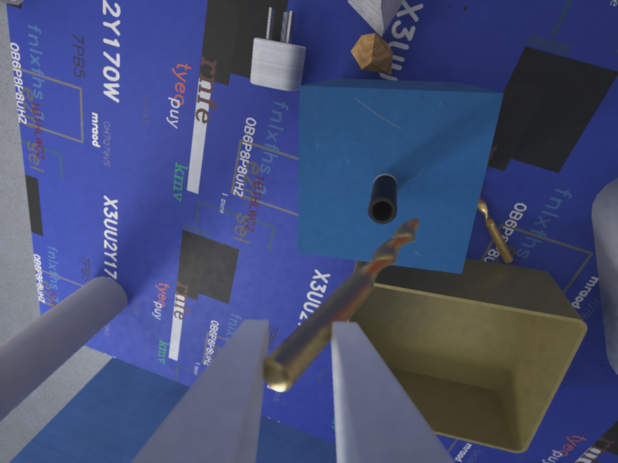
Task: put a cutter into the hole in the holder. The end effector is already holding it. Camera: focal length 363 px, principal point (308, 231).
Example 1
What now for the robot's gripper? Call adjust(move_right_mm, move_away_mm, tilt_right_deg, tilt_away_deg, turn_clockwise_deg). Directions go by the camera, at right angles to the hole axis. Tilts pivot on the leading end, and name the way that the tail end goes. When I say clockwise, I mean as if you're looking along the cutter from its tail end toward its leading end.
adjust(-10.2, -2.4, 20, 1, 0)

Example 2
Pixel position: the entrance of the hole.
(382, 211)

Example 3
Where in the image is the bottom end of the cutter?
(413, 226)

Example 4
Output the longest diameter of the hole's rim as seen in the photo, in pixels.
21 px

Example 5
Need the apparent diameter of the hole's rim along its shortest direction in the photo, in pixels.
19 px

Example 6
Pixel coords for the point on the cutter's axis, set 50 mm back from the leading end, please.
(340, 305)

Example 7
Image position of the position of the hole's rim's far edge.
(382, 220)

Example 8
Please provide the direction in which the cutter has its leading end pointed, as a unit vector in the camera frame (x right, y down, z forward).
[0.54, -0.35, 0.77]

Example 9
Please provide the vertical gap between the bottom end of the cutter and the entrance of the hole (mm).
8 mm
